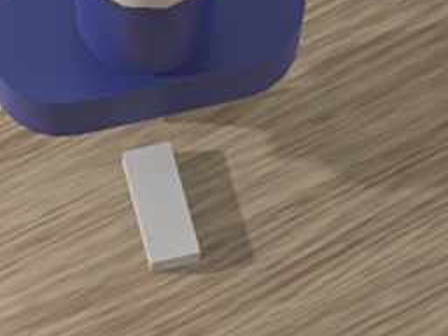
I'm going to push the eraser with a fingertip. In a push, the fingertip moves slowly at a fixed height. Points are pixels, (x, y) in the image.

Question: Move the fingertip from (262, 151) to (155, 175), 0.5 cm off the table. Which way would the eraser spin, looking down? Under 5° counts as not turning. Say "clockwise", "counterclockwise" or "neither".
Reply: counterclockwise

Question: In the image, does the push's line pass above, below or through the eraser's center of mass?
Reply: Above it

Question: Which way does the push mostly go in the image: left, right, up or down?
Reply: left
